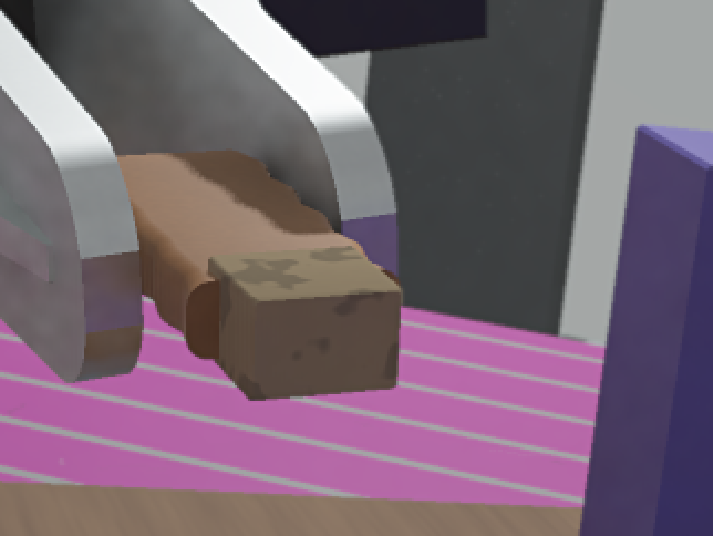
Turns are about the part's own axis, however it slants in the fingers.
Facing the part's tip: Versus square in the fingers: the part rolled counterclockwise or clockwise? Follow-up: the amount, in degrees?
clockwise, 4°
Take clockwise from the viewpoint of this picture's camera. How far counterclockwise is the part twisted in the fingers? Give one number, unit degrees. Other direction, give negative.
-4
